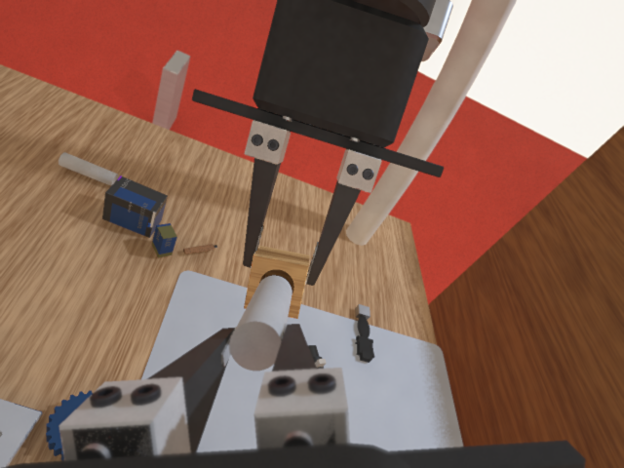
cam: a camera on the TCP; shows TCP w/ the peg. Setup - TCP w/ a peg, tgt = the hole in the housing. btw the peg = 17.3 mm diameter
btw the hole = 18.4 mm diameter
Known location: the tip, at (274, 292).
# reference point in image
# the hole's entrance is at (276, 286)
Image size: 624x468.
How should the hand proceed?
It's lined up and straight, so slide it straight in.
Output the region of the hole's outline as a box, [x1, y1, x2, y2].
[258, 269, 294, 303]
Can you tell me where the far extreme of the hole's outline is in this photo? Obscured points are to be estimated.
(270, 302)
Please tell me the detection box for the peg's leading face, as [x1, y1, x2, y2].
[256, 275, 291, 309]
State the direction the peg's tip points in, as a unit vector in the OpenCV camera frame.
[-0.01, -0.14, 0.99]
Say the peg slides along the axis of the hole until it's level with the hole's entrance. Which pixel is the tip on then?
(276, 286)
